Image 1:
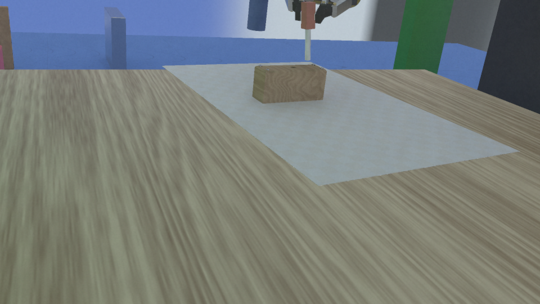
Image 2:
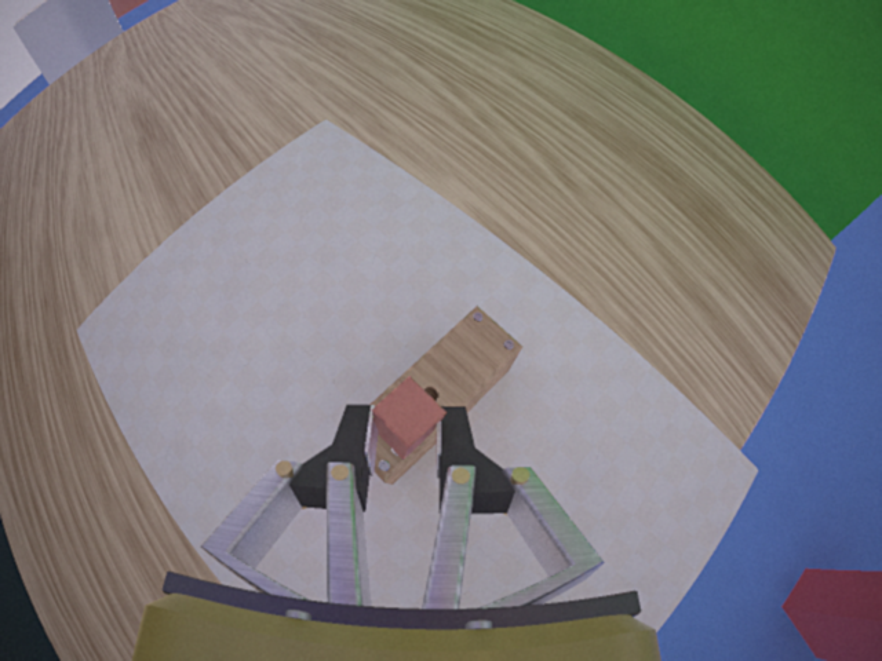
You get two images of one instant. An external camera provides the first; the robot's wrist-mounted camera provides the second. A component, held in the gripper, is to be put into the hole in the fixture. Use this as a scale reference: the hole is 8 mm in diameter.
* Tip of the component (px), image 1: (307, 59)
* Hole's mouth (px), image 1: (293, 67)
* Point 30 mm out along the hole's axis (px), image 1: (295, 44)
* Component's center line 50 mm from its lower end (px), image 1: (308, 22)
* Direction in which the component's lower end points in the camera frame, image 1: [0.01, 0.93, 0.36]
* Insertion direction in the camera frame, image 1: [-0.09, 0.92, 0.38]
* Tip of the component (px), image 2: (399, 447)
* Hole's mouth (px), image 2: (429, 395)
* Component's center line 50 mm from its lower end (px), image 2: (404, 427)
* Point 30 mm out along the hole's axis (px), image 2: (429, 377)
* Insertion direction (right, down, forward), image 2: [0.00, 0.38, 0.93]
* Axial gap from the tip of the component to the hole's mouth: 8 mm
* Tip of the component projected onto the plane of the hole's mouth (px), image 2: (400, 448)
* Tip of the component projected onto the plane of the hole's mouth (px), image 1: (307, 65)
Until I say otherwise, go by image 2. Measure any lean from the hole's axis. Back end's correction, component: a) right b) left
b
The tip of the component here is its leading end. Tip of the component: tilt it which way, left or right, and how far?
6° to the right
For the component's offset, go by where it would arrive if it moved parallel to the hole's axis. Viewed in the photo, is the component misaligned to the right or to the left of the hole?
Left
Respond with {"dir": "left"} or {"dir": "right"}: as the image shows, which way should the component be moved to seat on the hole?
{"dir": "right"}
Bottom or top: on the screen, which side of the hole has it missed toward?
bottom
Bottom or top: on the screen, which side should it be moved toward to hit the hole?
top
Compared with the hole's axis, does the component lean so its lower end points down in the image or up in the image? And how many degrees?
Down, 1°
